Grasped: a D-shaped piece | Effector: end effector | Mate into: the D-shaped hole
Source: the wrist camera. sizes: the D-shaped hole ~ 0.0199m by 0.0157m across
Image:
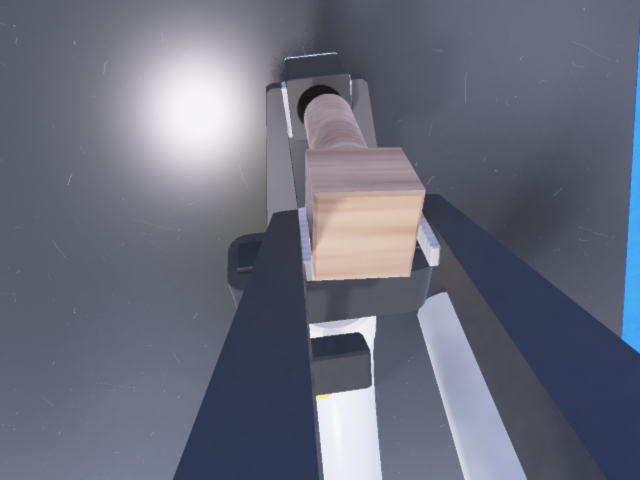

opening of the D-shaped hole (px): [320, 108]
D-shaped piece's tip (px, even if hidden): [327, 116]
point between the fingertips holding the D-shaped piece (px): [355, 209]
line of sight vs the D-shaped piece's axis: 21.7°
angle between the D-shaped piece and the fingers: 2.7°
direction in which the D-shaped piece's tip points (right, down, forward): [-0.10, -0.58, 0.81]
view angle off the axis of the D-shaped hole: 17.9°
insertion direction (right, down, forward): [-0.08, -0.55, 0.83]
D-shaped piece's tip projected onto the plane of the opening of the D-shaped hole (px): [325, 108]
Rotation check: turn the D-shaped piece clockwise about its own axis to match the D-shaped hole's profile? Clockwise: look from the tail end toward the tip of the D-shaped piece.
no
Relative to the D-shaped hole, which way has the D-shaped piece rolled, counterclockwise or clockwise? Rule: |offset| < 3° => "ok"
clockwise
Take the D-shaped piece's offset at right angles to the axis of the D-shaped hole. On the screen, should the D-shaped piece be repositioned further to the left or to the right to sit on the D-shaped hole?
It should be repositioned further to the left.
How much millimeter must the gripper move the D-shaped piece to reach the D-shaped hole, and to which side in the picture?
2 mm to the left
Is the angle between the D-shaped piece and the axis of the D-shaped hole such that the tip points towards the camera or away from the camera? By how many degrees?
2.6° towards
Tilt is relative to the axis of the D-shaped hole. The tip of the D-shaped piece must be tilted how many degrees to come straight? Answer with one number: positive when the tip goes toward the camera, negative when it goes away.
-2.6°
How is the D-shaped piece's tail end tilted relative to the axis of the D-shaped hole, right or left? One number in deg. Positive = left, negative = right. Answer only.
-0.2
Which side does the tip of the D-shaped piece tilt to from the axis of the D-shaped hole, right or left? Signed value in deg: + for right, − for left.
-0.2
